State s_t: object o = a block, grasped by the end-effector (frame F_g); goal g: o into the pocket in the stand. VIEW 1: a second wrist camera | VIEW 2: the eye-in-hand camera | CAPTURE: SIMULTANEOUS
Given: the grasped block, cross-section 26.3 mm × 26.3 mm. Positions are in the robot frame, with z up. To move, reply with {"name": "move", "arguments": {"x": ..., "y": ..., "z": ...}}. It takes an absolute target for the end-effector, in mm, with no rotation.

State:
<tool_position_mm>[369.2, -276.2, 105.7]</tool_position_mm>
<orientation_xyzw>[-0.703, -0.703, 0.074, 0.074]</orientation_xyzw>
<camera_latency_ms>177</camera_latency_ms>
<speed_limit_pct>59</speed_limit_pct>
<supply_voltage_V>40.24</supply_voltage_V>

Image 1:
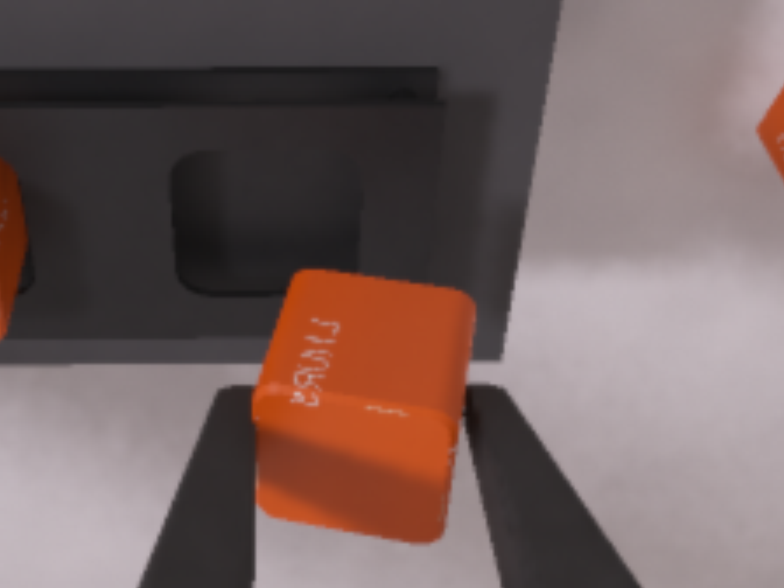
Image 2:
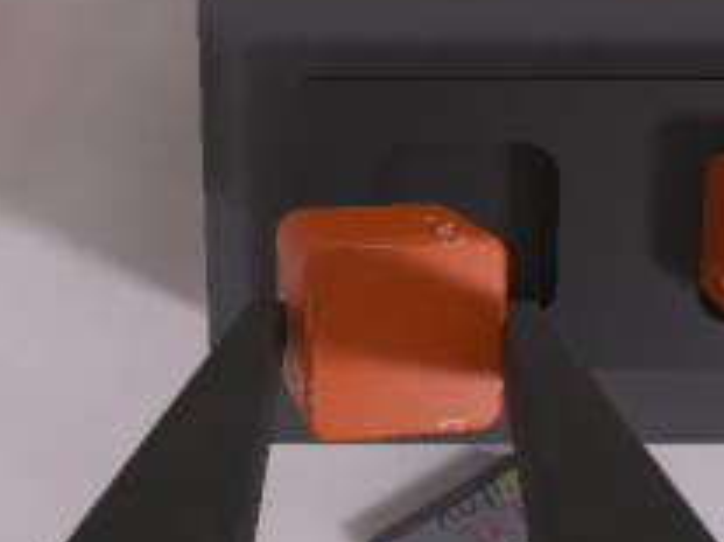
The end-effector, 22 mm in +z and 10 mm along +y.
{"name": "move", "arguments": {"x": 369.2, "y": -266.2, "z": 127.7}}

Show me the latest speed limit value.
59%
